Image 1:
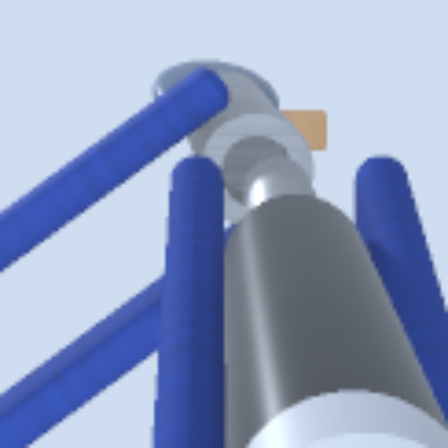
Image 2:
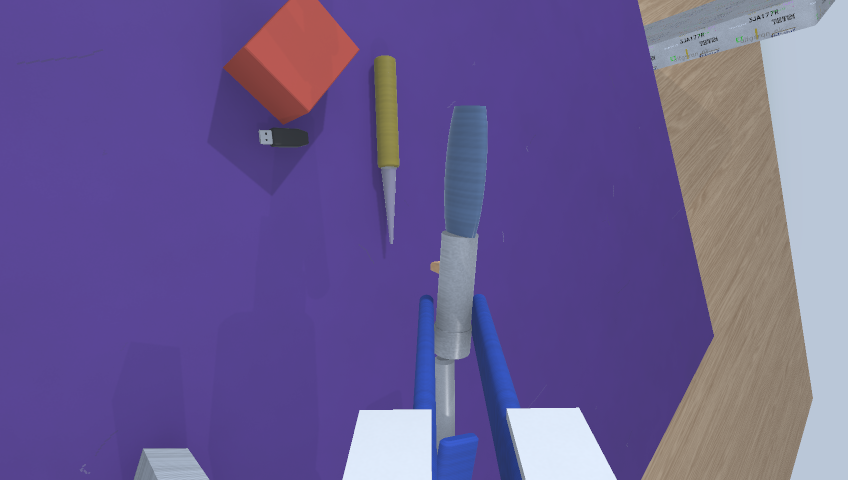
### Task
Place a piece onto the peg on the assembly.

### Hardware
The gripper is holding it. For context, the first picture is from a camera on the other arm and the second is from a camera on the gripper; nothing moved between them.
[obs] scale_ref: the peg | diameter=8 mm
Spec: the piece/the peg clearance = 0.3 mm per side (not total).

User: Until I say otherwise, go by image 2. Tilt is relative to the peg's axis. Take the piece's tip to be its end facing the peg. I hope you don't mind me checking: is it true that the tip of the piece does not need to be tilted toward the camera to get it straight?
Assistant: No
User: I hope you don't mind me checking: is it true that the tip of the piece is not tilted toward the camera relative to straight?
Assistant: Yes
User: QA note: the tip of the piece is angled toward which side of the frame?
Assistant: Left
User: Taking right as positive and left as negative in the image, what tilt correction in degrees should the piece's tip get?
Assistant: 4.5°
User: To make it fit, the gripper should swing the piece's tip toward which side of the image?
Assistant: Right
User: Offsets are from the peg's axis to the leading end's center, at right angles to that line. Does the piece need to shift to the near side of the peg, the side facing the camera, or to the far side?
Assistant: far
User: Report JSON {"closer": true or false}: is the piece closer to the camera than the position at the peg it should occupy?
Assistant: {"closer": true}
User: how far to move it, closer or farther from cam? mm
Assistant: farther, 0.9 mm
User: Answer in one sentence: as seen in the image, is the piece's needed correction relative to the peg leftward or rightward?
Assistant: Its needed correction is leftward.
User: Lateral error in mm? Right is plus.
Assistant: 2.8 mm
